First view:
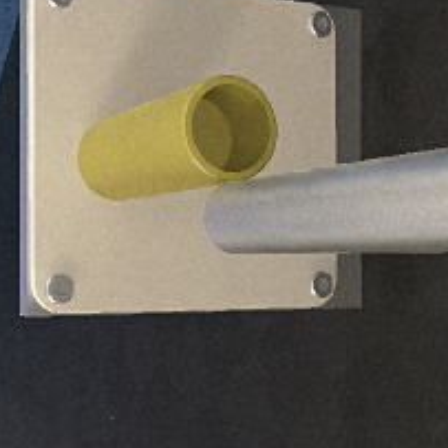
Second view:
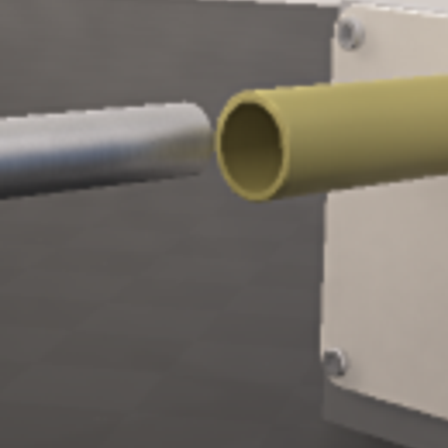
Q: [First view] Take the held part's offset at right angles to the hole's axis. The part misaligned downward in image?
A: Yes
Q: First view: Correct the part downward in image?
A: No
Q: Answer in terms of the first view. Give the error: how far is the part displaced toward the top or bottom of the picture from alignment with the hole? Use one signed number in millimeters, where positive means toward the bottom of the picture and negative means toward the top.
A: +15 mm
